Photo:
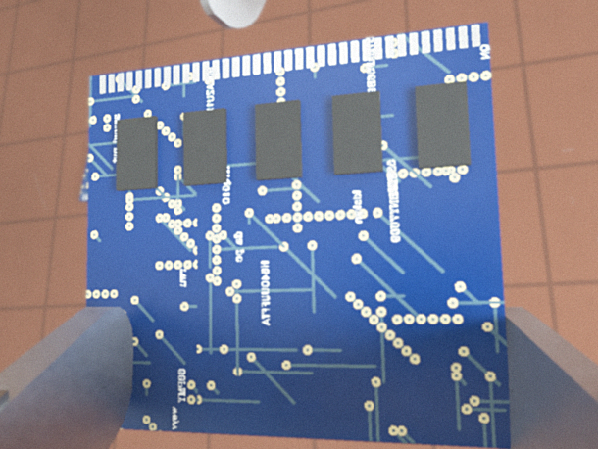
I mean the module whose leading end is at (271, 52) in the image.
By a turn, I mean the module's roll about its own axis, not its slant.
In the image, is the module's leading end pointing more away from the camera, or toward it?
Away

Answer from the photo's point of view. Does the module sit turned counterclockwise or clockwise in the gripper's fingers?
Counterclockwise

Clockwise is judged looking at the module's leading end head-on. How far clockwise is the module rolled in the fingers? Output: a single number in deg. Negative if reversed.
+14

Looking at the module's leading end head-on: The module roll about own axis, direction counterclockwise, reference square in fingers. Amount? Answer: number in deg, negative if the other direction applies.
-14
